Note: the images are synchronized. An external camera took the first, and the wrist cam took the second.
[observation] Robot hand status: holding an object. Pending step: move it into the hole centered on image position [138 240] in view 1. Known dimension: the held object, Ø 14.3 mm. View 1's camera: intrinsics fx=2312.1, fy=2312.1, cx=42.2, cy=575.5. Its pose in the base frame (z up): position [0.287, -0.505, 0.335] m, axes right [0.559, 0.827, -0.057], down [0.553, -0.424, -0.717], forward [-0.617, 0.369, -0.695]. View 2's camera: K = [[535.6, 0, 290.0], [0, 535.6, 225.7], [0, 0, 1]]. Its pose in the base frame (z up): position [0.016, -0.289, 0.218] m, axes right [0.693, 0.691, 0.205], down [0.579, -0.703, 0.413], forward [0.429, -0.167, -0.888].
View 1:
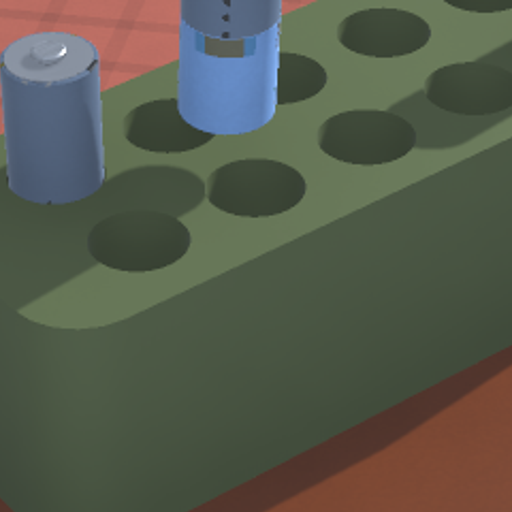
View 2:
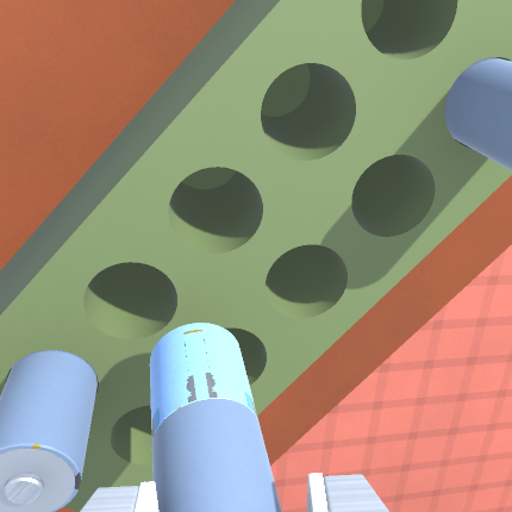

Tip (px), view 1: (226, 107)
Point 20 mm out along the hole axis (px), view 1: (134, 121)
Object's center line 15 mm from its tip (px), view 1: (230, 19)
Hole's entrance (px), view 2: (151, 435)
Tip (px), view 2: (195, 358)
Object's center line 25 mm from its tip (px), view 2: (215, 494)
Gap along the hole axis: 8.0 mm
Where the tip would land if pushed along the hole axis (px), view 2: (193, 328)
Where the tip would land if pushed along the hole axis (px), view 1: (226, 154)
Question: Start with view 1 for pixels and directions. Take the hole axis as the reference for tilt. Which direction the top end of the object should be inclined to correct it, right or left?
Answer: It should be inclined to the left.
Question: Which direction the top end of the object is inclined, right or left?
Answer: It is inclined to the right.
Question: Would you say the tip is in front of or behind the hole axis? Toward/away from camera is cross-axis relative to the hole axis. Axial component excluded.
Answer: Behind
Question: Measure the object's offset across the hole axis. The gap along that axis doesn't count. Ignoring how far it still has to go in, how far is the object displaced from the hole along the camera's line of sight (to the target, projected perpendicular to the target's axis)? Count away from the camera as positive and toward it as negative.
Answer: +21.1 mm
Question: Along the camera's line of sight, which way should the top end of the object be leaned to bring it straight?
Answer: Away from the camera
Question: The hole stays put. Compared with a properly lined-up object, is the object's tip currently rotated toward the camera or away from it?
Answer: The tip is rotated 2° away from the camera.
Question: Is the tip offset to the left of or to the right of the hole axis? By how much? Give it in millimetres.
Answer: Right, 13.0 mm
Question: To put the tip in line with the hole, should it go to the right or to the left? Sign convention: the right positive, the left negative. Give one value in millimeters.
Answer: -13.0
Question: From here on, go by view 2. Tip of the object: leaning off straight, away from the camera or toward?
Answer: Toward
